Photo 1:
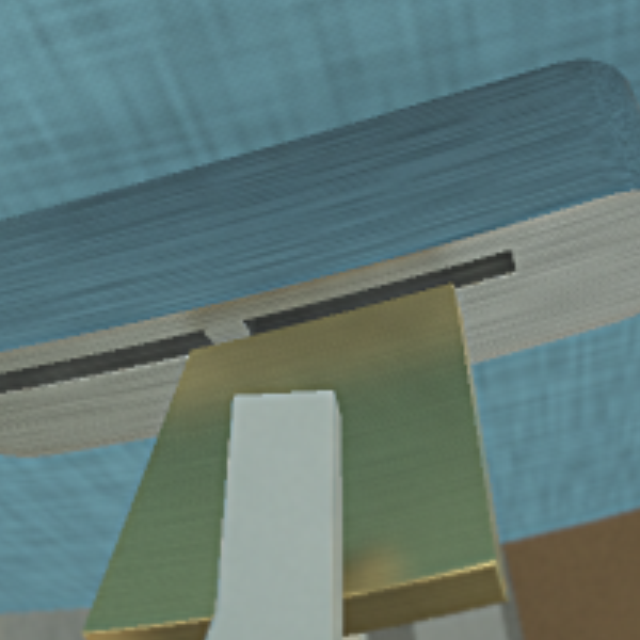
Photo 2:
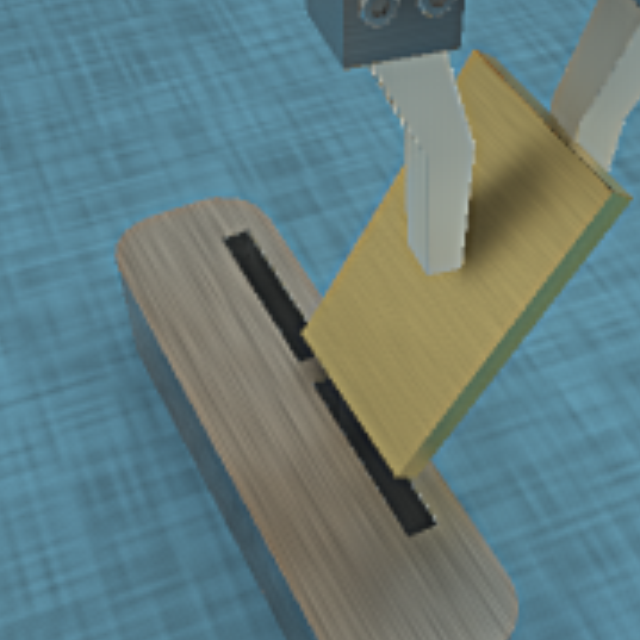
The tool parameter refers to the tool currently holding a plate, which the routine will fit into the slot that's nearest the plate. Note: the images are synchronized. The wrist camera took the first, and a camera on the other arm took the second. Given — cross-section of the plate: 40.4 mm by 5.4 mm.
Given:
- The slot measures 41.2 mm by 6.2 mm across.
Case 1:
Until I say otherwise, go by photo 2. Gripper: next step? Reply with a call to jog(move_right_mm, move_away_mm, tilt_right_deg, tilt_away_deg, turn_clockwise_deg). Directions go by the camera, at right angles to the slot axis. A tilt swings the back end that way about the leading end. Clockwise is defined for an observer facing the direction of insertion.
jog(3.6, -8.1, -28, -18, 1)
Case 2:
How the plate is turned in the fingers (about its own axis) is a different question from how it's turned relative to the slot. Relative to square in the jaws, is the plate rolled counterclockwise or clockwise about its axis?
Counterclockwise
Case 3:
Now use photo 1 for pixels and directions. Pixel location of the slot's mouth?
(379, 298)
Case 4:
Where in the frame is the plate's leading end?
(324, 333)
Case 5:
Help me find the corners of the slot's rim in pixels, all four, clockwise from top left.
(242, 321), (510, 250), (516, 272), (255, 341)
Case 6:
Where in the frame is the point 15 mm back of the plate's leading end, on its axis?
(318, 384)
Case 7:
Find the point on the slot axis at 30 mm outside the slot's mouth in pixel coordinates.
(412, 480)
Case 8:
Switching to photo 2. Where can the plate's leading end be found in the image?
(356, 403)
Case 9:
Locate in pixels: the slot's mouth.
(372, 450)
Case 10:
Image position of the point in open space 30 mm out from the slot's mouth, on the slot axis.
(379, 344)
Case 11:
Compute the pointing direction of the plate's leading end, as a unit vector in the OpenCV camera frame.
[-0.47, 0.65, 0.60]
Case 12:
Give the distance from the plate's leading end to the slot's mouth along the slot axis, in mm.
4.2 mm
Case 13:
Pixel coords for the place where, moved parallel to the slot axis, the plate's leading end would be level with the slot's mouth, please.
(355, 417)
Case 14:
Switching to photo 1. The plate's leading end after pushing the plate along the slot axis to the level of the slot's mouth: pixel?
(321, 310)
